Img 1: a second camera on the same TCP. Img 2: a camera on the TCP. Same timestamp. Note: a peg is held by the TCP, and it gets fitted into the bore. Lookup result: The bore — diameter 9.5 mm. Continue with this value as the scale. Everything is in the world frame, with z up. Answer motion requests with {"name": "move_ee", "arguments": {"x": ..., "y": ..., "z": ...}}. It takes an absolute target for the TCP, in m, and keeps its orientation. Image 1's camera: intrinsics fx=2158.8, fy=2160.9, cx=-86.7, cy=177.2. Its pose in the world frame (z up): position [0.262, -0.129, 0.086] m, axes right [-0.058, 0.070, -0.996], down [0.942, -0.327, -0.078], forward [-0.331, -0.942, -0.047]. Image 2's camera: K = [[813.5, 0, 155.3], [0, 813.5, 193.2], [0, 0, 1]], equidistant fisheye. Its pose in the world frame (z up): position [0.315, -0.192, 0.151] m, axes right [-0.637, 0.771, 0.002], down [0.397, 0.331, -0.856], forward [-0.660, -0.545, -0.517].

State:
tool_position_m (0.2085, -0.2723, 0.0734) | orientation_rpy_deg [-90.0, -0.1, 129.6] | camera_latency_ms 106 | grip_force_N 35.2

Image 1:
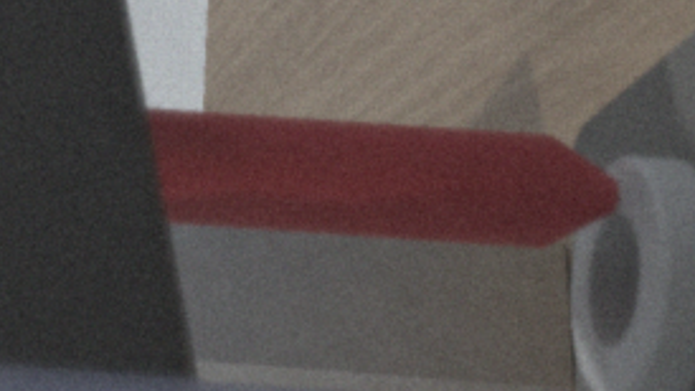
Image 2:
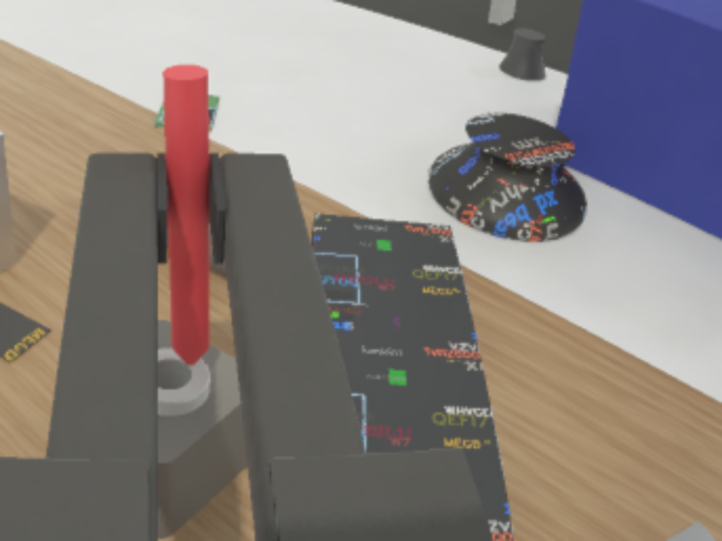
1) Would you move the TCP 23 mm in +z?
{"name": "move_ee", "arguments": {"x": 0.2085, "y": -0.2723, "z": 0.0964}}

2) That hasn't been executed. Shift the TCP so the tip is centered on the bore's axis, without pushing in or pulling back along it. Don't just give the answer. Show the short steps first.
Now at (0.2085, -0.2723, 0.0734)
Move by (0.0057, -0.0014, 0.0000)
x: 0.2085 + 0.0057 = 0.2142
y: -0.2723 - 0.0014 = -0.2737
z: 0.0734 + 0.0000 = 0.0734
Answer: {"name": "move_ee", "arguments": {"x": 0.2142, "y": -0.2737, "z": 0.0734}}
